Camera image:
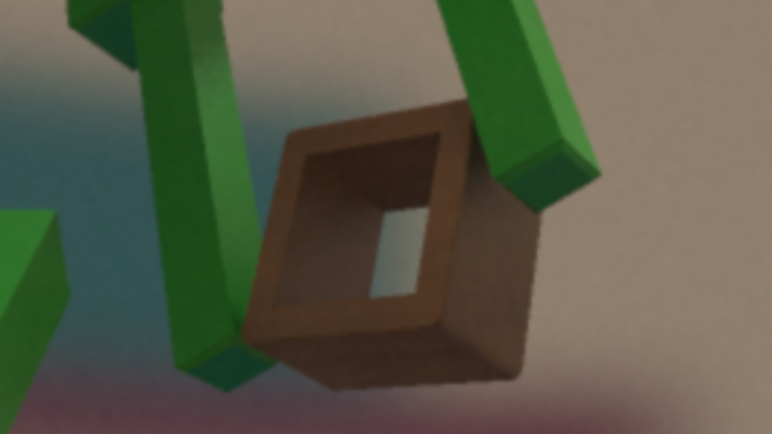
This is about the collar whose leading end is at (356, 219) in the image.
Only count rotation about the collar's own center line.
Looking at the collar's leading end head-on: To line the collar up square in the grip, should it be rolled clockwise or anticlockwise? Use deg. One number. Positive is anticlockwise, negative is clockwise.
25

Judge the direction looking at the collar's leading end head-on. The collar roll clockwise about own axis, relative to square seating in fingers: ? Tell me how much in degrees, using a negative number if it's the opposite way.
25

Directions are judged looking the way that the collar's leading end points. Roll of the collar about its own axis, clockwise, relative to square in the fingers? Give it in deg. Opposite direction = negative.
-25
